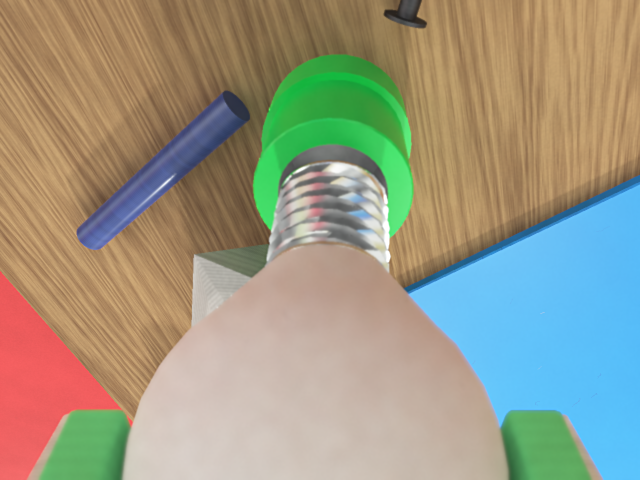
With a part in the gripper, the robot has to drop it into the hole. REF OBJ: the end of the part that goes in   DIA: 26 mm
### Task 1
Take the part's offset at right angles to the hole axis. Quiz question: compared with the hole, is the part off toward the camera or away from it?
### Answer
Toward it

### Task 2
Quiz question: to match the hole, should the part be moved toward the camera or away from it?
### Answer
Away from it

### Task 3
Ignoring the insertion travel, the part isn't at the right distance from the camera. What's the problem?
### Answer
It's too close to the camera.

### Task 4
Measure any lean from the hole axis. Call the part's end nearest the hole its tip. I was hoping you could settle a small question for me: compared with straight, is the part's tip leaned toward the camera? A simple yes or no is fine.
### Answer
Yes

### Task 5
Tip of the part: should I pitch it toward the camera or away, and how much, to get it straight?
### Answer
Away, 11°
